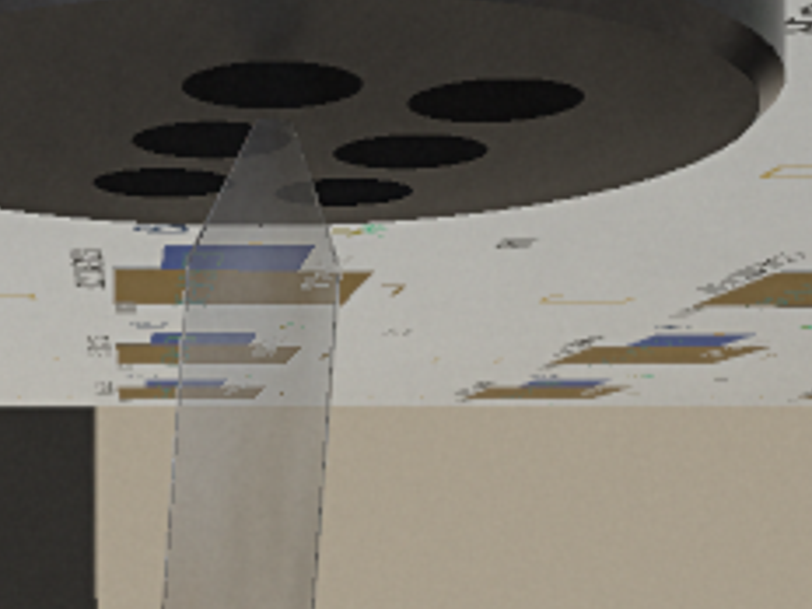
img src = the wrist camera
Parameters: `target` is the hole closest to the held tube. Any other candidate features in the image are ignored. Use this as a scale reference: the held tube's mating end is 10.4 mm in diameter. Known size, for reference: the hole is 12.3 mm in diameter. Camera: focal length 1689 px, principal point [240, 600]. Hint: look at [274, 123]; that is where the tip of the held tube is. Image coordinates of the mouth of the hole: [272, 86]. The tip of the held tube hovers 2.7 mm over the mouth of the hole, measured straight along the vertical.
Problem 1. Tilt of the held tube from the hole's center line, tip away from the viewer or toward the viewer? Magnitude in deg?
0°

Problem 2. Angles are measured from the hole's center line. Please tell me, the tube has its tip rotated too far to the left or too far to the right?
Too far to the right.
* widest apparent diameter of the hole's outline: 182 px
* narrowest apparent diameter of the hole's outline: 48 px
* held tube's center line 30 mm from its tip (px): [241, 571]
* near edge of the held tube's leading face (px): [274, 118]
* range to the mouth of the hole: 11.9 cm
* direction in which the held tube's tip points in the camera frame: [0.07, -1.00, -0.03]
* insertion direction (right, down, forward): [-0.01, -1.00, -0.04]
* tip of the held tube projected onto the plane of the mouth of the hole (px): [274, 82]
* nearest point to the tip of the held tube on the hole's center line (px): [272, 127]
